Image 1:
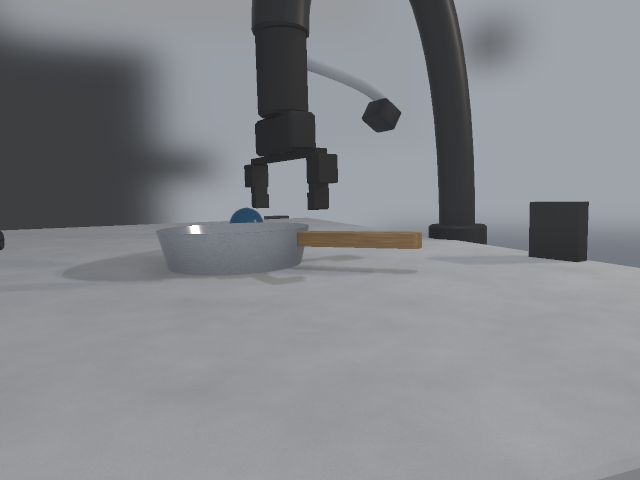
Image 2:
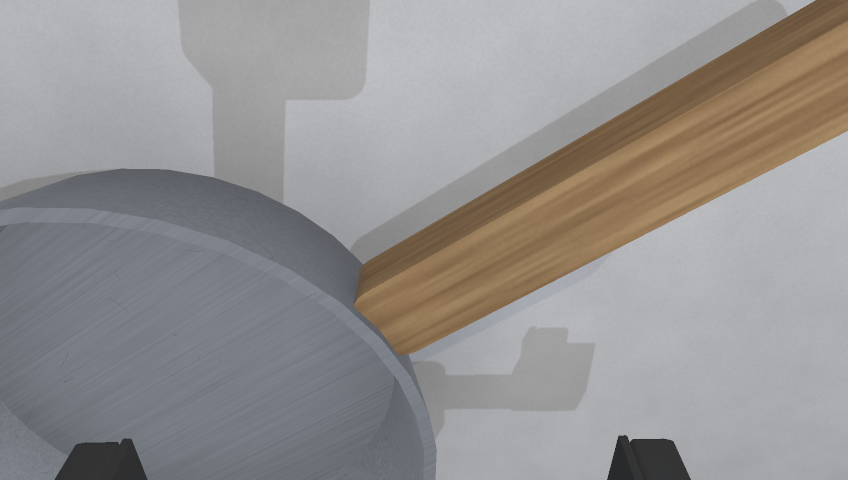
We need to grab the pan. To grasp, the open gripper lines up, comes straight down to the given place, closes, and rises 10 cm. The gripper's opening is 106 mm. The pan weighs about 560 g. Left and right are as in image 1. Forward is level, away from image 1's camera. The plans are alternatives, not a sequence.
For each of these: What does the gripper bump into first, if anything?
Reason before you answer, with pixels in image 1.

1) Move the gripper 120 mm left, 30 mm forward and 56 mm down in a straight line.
Path of the gripper's tip: (286, 208) to (179, 262)
Height above the table: 61 mm to 5 mm
After 60 mm, a finger hits the pan at (260, 232).
Answer: The pan

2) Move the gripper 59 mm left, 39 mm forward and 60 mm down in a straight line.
Path of the gripper's tip: (286, 208) to (237, 263)
Height above the table: 61 mm to 1 mm
After 59 mm, a finger hits the pan at (270, 234).
Answer: The pan

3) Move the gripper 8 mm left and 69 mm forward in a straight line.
Path of the gripper's tip: (286, 208) to (283, 206)
Height above the table: 61 mm to 61 mm
Nothing is in the way.
Answer: Nothing

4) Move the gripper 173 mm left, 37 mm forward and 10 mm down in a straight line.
Path of the gripper's tip: (286, 208) to (131, 221)
Height above the table: 61 mm to 51 mm
Nothing is in the way.
Answer: Nothing

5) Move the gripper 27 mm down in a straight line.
Path of the gripper's tip: (286, 208) to (287, 235)
Height above the table: 61 mm to 34 mm
Nothing is in the way.
Answer: Nothing
